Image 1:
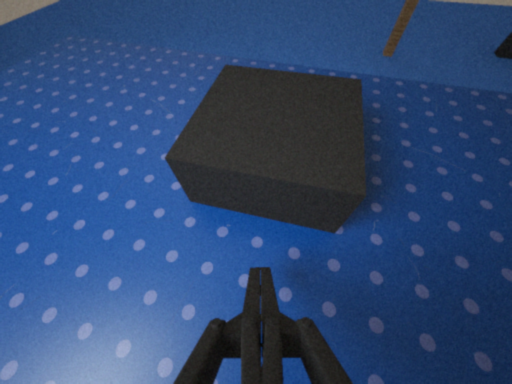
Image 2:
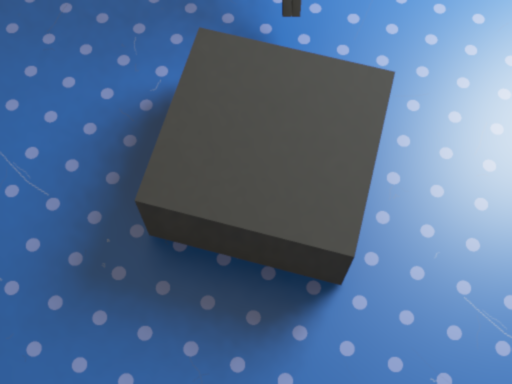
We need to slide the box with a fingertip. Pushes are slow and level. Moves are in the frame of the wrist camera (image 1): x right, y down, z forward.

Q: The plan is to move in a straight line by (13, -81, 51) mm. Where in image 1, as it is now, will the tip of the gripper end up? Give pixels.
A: (272, 171)

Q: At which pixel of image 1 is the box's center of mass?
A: (274, 141)

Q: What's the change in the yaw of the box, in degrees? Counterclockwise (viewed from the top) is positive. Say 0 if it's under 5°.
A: 0
